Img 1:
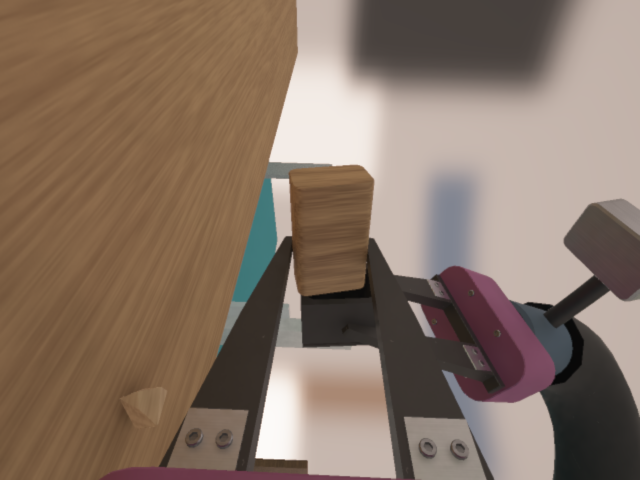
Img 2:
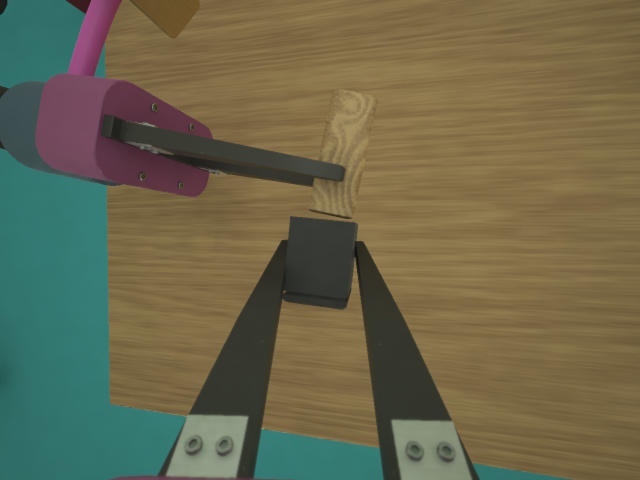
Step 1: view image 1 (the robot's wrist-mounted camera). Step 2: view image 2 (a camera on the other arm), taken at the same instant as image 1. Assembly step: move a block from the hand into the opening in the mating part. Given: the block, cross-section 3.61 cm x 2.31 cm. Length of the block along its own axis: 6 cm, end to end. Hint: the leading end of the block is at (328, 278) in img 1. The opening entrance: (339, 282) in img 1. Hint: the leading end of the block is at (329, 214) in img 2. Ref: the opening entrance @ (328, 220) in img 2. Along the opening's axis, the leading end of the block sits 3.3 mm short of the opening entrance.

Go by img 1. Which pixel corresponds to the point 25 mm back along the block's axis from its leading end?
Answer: (329, 240)
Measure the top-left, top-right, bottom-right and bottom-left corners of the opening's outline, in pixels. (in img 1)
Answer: (306, 267), (368, 266), (376, 297), (306, 299)
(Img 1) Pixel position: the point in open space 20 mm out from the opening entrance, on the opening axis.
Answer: (341, 255)
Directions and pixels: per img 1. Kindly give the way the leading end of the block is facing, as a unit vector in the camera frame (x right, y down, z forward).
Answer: [0.00, 0.84, 0.55]
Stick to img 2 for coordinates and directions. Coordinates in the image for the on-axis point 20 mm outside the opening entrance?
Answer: (331, 182)
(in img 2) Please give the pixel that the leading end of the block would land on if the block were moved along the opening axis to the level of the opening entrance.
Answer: (329, 220)
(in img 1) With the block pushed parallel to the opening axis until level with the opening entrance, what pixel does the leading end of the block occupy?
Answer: (328, 282)
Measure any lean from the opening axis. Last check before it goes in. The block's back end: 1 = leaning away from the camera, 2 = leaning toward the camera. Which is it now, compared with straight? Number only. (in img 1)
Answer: 1
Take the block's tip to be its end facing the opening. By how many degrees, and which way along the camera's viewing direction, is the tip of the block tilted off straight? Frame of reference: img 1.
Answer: 6° toward the camera
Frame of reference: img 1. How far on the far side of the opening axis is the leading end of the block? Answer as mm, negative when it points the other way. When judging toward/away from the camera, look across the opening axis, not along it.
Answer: -1.0
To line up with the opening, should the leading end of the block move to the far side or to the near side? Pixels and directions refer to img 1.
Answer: Far side
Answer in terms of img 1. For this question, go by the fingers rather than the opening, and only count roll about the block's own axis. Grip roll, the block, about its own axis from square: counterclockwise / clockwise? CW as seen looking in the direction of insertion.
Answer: Counterclockwise
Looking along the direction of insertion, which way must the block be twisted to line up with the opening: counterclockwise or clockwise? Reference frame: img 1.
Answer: clockwise
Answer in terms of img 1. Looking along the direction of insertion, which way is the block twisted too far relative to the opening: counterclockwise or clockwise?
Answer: counterclockwise
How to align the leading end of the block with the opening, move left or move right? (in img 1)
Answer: Right
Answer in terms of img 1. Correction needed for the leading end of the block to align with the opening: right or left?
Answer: Right
